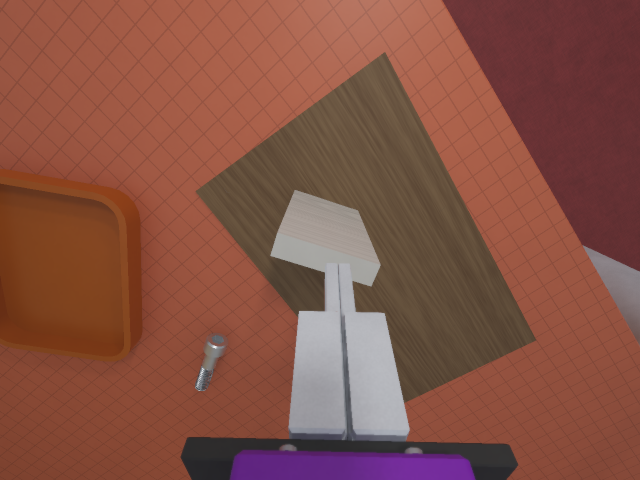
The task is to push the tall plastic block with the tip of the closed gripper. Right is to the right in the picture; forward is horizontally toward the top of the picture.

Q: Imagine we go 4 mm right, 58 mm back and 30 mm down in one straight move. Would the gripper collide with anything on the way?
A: No.
